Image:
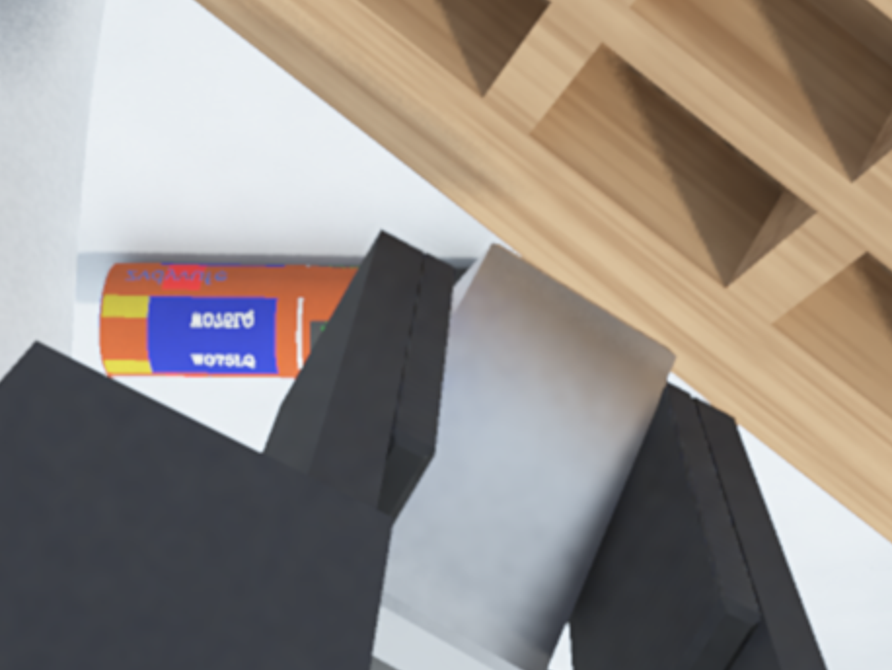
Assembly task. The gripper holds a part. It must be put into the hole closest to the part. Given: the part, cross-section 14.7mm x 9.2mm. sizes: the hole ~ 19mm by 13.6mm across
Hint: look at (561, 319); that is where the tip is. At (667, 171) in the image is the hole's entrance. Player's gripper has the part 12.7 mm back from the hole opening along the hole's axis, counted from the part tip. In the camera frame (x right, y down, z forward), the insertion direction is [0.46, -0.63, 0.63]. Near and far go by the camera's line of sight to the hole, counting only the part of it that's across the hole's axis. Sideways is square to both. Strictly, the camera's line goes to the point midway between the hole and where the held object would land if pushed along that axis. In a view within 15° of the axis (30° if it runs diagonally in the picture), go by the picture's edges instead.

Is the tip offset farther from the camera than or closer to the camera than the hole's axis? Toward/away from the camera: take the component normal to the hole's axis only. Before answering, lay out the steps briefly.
Tip at (561, 319), hole at (667, 171)
Gap along the axis ≈ 12.7 mm
Pushed straight in, it lands at (644, 198)
Its miss has a component of 34.8 px farther from the camera
Scale that way ≈ 8.41 px/mm
Offset = 34.8 / 8.41 = 4.1 mm
Answer: Farther
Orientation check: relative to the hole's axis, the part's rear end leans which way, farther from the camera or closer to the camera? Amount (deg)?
1 deg farther
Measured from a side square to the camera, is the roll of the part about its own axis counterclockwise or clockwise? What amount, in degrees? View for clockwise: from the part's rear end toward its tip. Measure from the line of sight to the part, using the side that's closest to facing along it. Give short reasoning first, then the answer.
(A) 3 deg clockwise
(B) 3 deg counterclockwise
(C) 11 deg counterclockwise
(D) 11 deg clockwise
Across its tip, its midline runs from (479, 268) to (643, 369)
Square to the camera, that would run from (474, 276) to (649, 361)
So it's rolled about 11° clockwise
Answer: D
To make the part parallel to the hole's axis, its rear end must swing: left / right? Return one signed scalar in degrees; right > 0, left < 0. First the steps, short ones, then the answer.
Tip at (561, 319)
20 mm back along its center line: (439, 574)
If it were straight, that would be at (404, 551)
The difference has a component of 42.1 px right
At about 16.42 px/mm, that's 42.1 / 16.42 = 2.6 mm
Its rear end leans asin(2.6 / 20) = 7° that way, so its tip points left
Answer: -7
